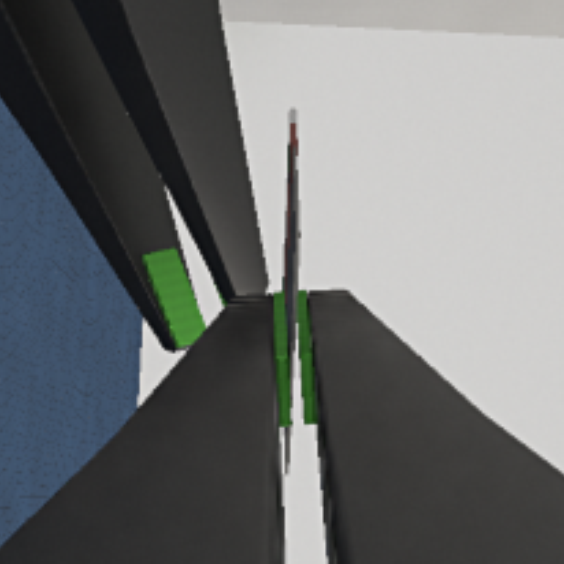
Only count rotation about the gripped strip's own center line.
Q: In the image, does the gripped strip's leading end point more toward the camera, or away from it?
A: Away

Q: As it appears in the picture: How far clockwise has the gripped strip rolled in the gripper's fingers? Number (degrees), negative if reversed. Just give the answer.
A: 5
